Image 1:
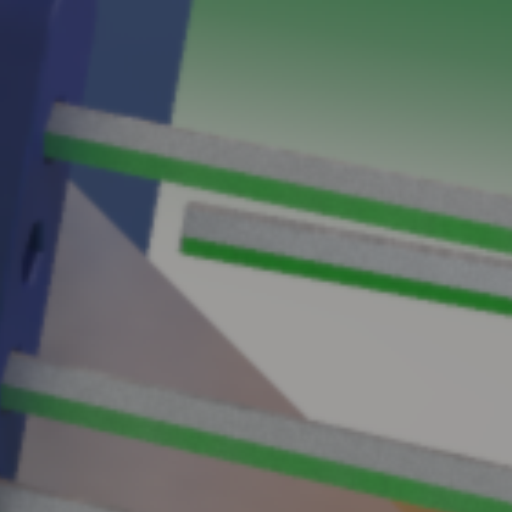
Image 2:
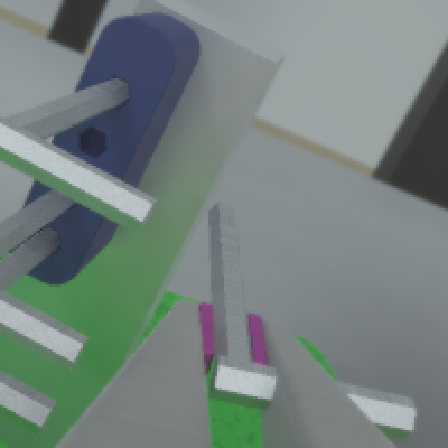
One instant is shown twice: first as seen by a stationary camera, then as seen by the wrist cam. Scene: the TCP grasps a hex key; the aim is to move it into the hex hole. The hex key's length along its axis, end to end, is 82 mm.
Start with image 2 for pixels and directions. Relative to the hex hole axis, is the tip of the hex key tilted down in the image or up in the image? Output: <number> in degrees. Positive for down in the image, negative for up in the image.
-5

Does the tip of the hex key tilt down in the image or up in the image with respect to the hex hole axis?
up

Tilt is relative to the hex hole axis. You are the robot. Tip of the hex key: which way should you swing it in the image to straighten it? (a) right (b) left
a

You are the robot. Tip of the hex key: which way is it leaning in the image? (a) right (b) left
b

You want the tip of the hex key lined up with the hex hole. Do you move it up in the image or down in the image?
up

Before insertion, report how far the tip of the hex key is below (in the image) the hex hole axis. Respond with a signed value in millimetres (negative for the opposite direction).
14

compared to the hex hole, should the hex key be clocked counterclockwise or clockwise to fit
clockwise

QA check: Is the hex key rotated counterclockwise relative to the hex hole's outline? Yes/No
Yes

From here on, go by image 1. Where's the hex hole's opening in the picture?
(33,255)

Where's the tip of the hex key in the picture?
(182,226)

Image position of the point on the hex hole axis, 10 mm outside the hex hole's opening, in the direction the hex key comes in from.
(119,274)

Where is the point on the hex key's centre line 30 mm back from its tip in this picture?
(431,273)

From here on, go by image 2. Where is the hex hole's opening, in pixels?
(91,143)

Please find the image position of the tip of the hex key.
(222,214)

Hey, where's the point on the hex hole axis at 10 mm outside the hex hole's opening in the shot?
(79,150)

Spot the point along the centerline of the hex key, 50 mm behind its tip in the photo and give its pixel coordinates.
(229,302)

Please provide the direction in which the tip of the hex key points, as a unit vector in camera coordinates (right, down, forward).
[0.00, -0.31, 0.95]

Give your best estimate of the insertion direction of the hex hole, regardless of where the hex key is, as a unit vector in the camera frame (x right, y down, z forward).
[0.18, -0.22, 0.96]

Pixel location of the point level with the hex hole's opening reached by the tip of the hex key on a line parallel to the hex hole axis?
(227,205)

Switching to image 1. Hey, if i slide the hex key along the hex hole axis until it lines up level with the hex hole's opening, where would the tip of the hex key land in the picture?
(116,212)

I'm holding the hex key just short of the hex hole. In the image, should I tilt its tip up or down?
Up

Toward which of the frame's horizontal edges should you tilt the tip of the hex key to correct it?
Toward the top edge

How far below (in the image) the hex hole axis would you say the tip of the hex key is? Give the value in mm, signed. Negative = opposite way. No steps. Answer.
-7

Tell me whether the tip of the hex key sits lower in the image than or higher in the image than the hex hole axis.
higher
